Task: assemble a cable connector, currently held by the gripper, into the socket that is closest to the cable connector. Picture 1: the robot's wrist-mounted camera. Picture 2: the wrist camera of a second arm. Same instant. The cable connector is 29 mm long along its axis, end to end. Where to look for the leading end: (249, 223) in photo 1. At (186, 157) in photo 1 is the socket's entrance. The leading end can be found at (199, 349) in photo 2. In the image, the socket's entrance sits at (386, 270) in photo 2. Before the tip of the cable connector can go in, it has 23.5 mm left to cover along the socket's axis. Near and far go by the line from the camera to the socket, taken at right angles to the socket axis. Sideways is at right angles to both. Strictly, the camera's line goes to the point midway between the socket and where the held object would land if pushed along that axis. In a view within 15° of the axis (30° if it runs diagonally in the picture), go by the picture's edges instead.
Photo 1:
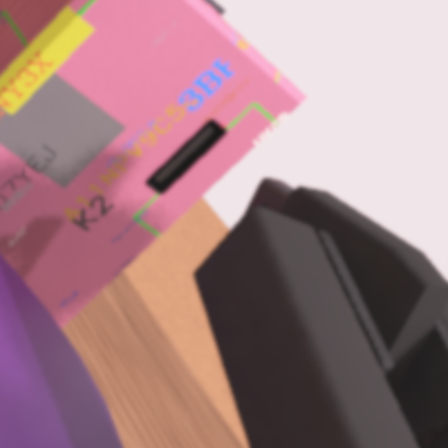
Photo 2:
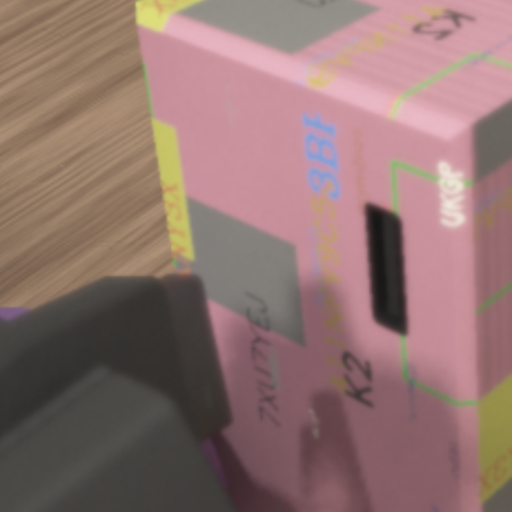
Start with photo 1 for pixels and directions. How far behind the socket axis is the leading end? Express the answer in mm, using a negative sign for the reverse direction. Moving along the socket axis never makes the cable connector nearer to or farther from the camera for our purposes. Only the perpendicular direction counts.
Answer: -4.3
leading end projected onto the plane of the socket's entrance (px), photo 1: (179, 138)

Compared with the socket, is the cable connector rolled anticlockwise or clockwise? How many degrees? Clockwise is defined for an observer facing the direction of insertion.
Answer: anticlockwise, 17 degrees

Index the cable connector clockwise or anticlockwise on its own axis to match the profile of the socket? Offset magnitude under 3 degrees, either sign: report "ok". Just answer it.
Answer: clockwise

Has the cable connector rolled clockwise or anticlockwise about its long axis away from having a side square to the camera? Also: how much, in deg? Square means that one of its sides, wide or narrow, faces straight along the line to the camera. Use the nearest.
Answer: anticlockwise, 17 degrees
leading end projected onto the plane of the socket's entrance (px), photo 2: (358, 244)
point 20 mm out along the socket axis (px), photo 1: (243, 229)
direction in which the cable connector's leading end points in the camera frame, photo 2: [0.50, -0.29, 0.82]
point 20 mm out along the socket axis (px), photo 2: (255, 361)
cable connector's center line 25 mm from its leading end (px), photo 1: (383, 321)

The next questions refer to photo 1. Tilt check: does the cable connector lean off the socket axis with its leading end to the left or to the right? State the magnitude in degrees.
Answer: left, 13 degrees
